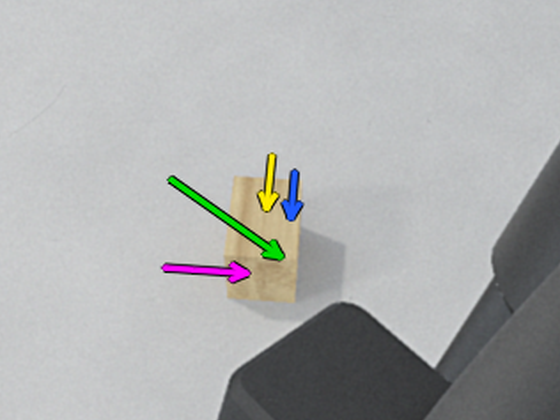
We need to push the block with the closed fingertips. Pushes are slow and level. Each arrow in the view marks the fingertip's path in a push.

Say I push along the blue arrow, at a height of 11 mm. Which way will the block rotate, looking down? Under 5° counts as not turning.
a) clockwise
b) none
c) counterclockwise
a
